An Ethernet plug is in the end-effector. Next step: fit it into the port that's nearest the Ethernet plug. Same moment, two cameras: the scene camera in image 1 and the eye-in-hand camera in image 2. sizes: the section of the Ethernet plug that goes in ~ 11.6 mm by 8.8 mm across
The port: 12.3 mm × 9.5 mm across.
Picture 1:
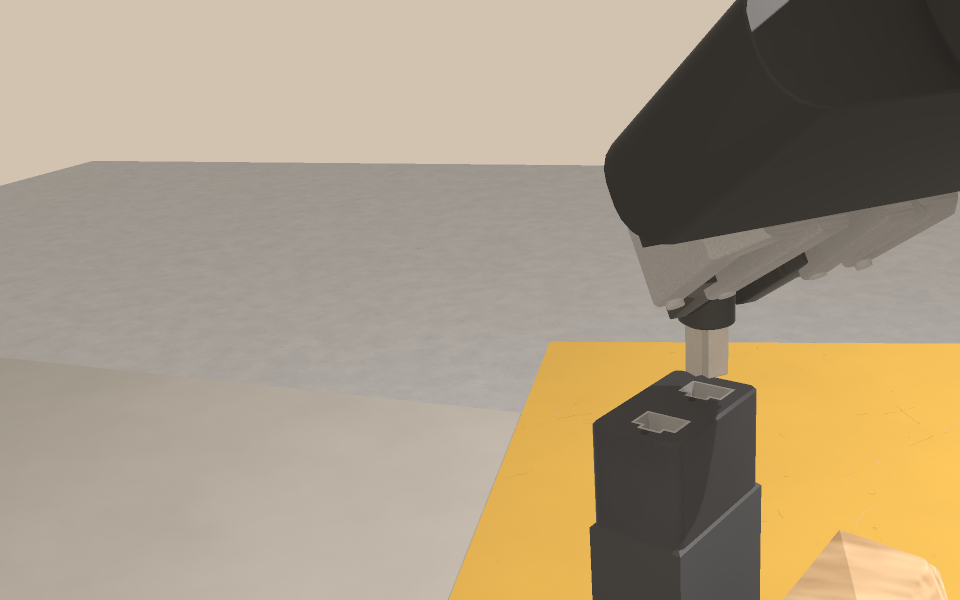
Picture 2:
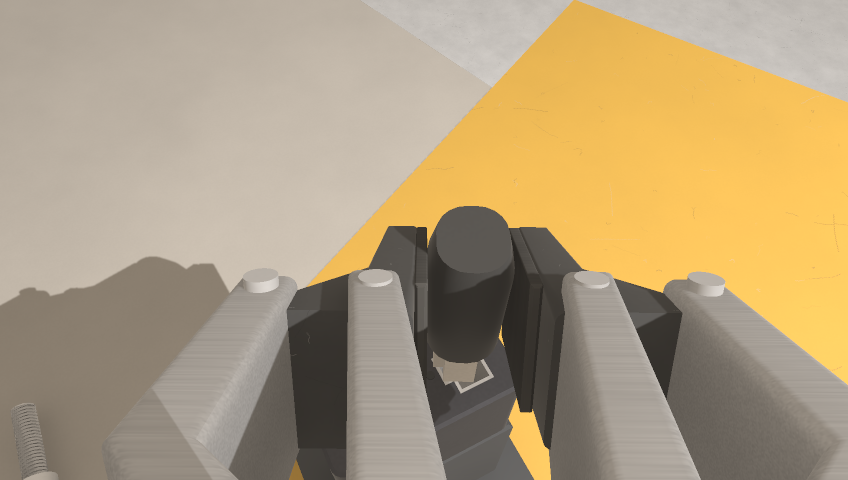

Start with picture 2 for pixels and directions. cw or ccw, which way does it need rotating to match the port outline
ccw
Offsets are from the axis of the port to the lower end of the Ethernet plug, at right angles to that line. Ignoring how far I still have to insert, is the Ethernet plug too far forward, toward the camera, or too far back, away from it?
It's too far forward.
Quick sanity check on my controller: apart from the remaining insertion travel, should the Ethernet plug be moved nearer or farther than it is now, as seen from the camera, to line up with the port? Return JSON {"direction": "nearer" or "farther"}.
{"direction": "farther"}
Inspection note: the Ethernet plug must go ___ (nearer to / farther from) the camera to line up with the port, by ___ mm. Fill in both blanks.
Farther from, 2.8 mm
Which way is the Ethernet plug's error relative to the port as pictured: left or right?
Left
